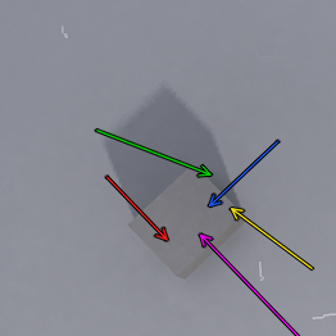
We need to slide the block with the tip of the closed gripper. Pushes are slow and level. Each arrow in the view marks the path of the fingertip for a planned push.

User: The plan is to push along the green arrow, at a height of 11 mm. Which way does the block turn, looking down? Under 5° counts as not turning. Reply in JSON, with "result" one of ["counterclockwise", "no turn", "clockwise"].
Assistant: {"result": "clockwise"}
